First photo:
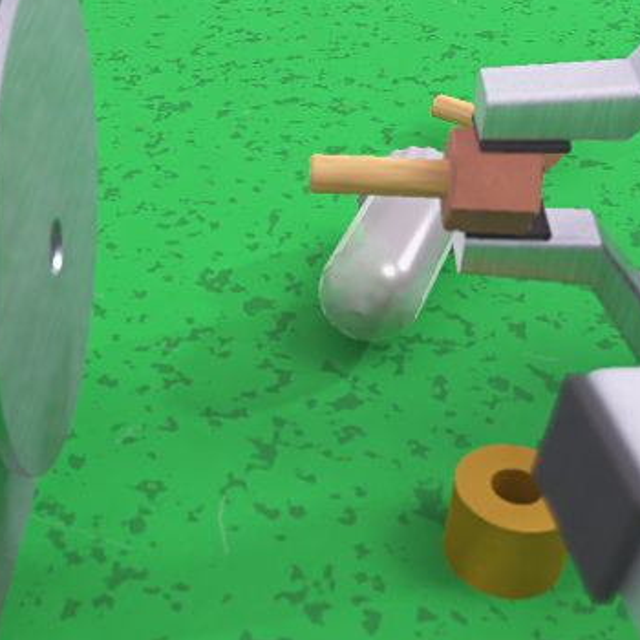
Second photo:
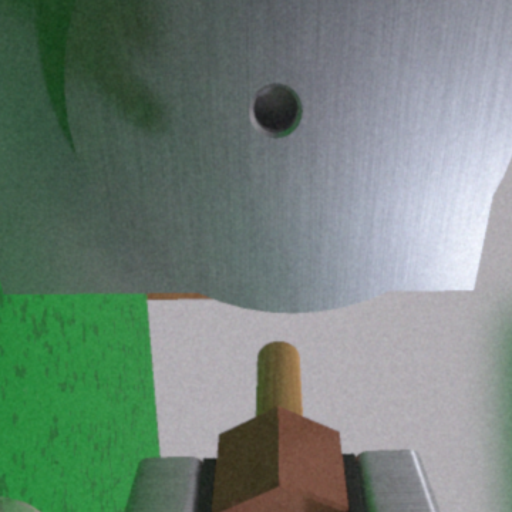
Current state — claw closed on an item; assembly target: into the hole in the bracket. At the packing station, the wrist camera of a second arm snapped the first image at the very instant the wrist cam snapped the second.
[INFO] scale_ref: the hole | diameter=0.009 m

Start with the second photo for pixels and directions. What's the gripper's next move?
Shift the item 1 mm right and 28 mm closer to the camera. Then slide it straight in.
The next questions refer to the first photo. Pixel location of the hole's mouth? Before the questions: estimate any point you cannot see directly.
[56, 246]
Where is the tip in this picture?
[309, 173]
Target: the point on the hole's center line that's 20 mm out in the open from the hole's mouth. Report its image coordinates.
[166, 249]
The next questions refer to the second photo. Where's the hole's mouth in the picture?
[275, 111]
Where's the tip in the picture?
[278, 356]
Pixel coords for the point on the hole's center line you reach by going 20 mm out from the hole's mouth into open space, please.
[277, 147]
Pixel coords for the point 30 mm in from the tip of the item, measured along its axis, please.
[280, 479]
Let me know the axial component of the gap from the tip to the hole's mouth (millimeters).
45 mm
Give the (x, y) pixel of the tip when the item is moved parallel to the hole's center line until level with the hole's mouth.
[274, 238]
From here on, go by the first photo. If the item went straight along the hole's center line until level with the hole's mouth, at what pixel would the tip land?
[81, 169]
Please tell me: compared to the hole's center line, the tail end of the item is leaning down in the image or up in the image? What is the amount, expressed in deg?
down, 1°
